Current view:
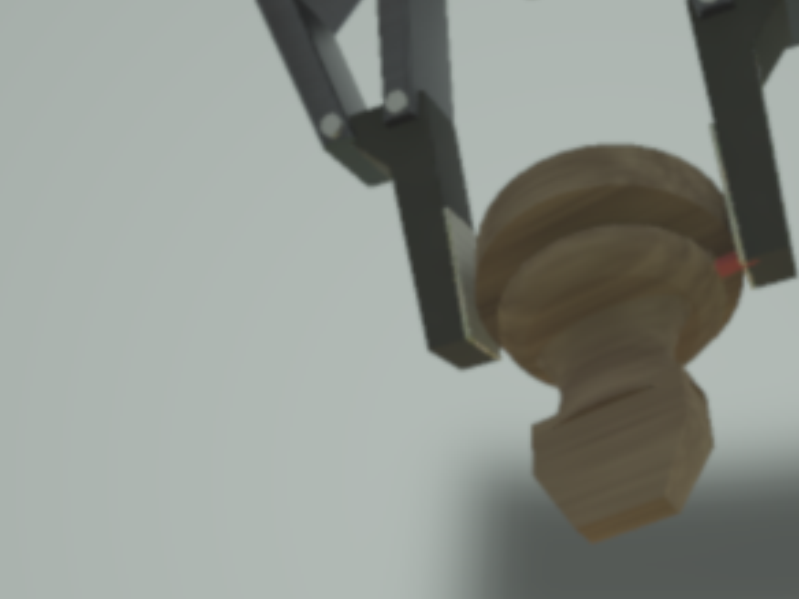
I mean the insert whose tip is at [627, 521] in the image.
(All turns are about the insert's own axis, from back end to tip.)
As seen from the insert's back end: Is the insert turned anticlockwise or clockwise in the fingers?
Clockwise
